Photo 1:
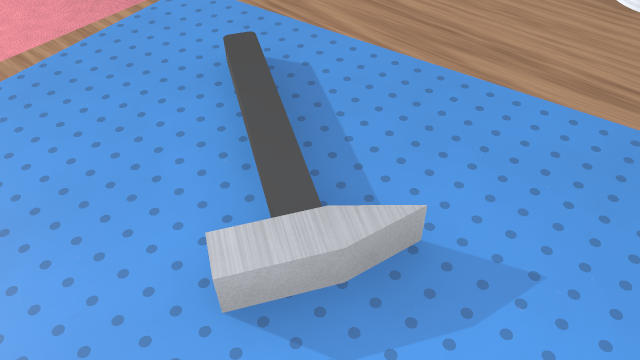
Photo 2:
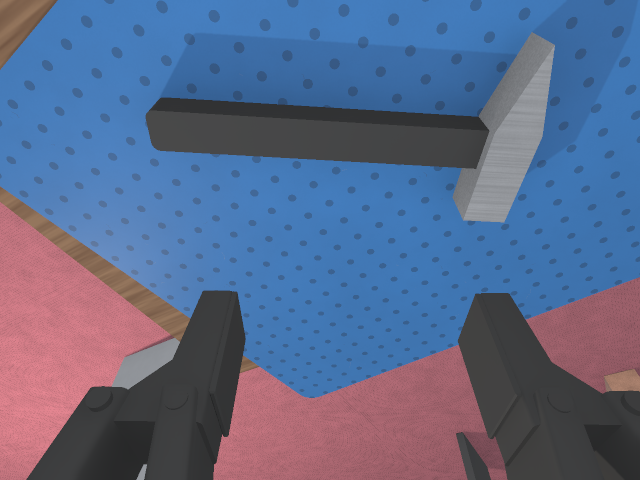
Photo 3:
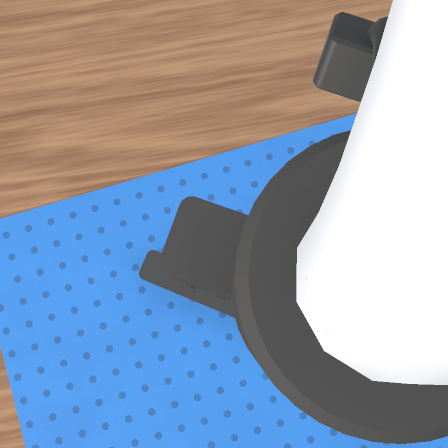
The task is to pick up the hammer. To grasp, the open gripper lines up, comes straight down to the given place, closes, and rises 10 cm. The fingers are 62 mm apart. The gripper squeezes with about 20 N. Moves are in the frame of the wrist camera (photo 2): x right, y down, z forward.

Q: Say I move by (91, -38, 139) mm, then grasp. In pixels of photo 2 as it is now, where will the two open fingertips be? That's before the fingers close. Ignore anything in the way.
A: (431, 213) and (529, 214)

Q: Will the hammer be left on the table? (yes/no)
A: no
